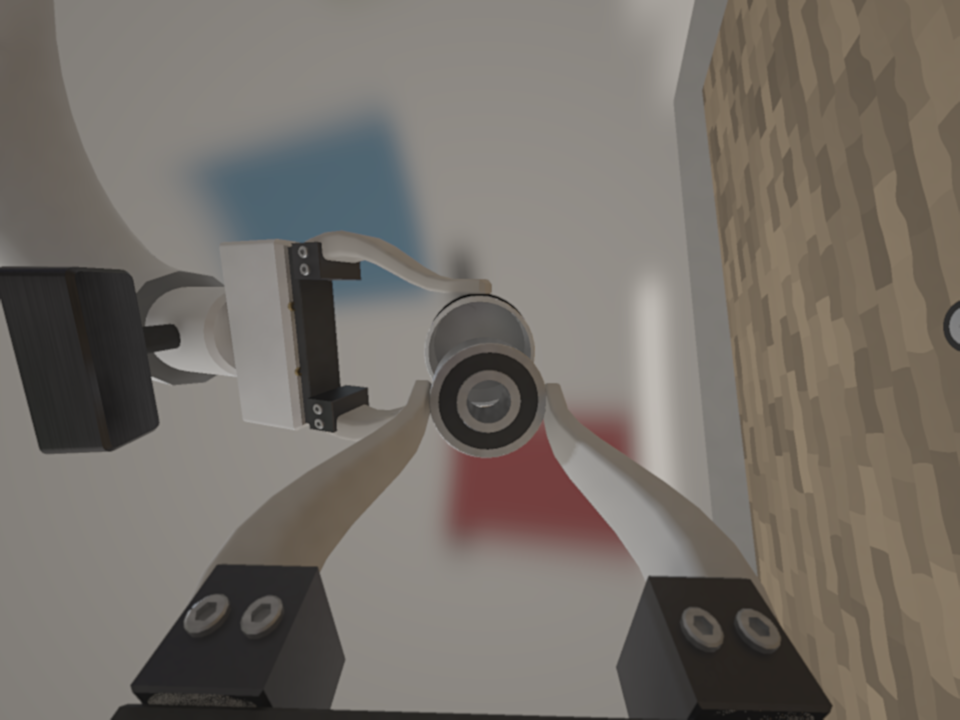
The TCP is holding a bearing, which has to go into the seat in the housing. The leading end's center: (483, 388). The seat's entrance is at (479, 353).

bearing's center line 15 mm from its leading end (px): (487, 397)
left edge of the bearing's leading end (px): (432, 389)
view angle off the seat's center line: 10 deg
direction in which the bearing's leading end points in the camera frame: [-0.09, -0.16, 0.98]
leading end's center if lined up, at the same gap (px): (479, 355)
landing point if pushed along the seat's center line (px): (483, 385)

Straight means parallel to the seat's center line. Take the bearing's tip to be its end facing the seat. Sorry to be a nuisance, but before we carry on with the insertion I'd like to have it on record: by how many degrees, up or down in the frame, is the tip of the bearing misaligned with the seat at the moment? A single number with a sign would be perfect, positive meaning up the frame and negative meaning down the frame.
-2°

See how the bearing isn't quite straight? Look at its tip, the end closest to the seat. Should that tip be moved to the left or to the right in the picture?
Right

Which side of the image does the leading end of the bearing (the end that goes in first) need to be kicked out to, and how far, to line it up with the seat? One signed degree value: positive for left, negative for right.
-4°

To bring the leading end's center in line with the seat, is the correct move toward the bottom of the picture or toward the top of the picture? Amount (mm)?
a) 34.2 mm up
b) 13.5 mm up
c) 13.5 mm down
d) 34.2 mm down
b

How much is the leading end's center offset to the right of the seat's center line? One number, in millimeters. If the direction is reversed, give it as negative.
1.6
